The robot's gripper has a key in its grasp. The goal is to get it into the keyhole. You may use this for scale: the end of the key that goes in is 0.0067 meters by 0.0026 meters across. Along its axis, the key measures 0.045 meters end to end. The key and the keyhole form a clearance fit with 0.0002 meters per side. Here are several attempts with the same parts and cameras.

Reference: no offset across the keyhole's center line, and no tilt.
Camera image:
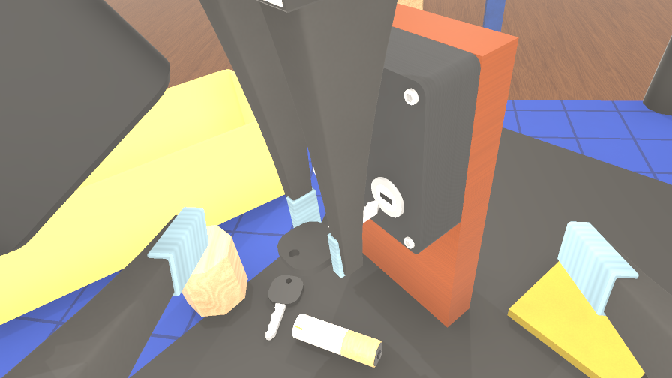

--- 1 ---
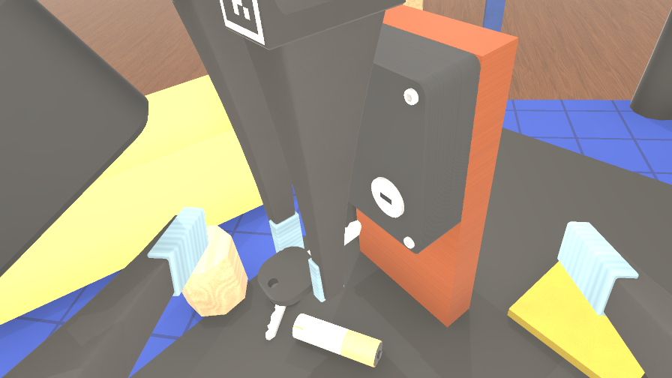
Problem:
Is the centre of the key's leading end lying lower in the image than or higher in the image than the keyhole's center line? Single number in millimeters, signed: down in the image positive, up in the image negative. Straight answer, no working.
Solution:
+3

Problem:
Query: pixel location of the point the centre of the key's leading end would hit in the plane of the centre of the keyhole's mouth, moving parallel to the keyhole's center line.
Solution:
(389, 204)

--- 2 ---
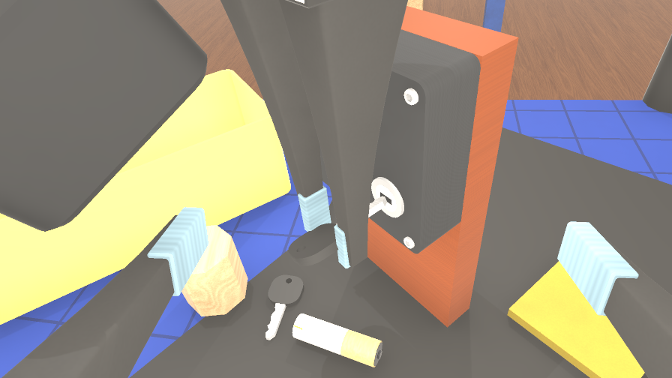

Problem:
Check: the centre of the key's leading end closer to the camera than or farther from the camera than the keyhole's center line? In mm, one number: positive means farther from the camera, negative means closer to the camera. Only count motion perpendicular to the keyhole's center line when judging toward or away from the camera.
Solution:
0

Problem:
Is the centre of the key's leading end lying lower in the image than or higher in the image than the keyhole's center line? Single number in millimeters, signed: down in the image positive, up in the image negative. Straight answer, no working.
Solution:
0

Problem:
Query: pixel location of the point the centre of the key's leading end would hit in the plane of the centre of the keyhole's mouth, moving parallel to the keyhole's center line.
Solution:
(385, 198)

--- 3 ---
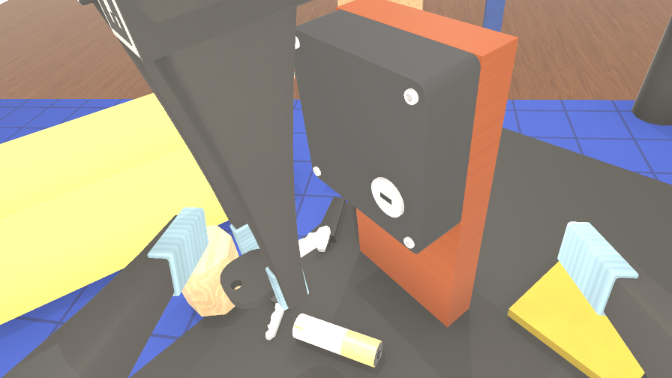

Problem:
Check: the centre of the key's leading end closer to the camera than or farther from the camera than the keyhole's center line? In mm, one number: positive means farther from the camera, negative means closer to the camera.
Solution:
+2

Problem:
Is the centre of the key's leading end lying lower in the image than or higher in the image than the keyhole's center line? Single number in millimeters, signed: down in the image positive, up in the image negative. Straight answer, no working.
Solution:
-2

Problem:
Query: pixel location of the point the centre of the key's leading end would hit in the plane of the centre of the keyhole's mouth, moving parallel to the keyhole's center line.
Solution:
(381, 195)

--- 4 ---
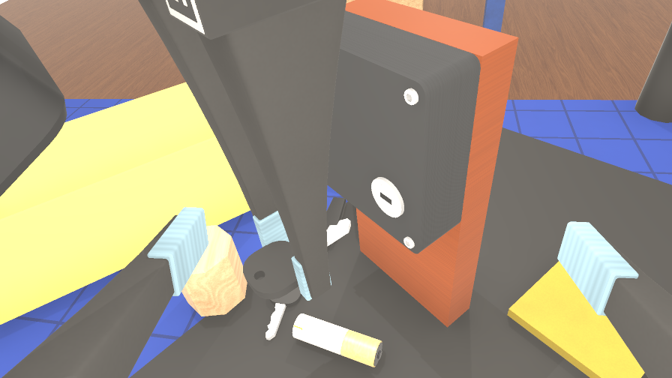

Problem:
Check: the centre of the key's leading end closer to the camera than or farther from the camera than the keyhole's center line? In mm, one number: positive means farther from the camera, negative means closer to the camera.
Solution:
0

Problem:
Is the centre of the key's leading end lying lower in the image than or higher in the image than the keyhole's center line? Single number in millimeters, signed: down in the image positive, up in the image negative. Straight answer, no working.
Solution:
0

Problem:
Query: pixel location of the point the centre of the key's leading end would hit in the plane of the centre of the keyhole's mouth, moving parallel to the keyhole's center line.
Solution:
(386, 198)

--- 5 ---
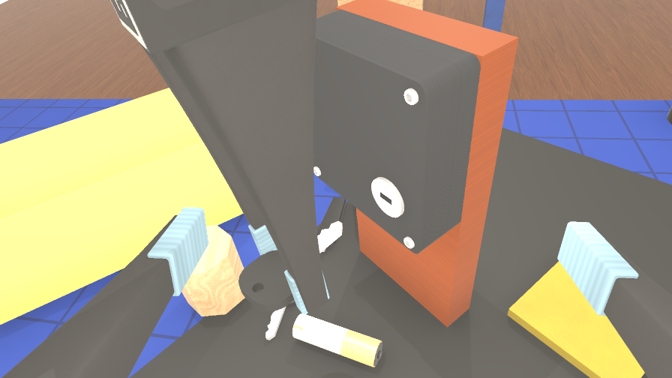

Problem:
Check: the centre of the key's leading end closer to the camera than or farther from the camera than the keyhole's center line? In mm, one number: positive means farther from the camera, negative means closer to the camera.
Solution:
-1

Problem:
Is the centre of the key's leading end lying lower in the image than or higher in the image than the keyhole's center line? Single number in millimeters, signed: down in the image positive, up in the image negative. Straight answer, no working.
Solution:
-1

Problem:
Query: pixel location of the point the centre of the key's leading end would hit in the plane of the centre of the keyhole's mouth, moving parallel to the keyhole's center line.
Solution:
(385, 195)

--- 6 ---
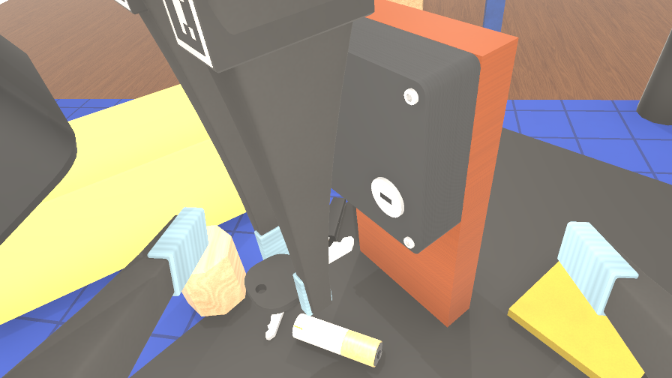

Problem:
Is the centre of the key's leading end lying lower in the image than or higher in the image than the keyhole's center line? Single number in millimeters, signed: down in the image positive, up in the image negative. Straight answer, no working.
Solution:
+7

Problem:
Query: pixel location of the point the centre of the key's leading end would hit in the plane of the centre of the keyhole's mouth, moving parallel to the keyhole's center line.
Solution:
(392, 213)

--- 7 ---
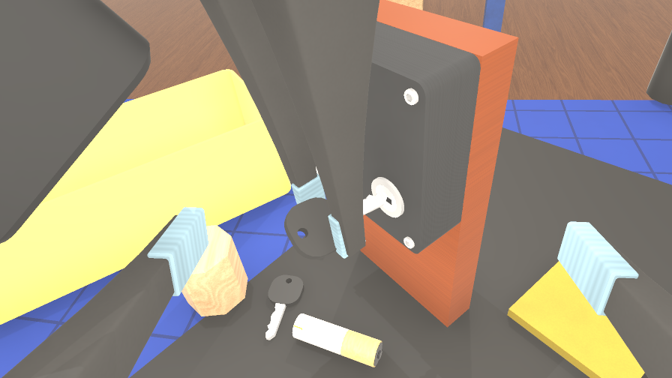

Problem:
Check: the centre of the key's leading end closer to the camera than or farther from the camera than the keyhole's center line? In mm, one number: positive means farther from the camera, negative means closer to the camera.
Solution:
-2

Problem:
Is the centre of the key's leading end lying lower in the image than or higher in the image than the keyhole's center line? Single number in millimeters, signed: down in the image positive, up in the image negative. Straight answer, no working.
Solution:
-1

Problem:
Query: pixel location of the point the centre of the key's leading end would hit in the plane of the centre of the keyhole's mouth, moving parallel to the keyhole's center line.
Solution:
(385, 194)
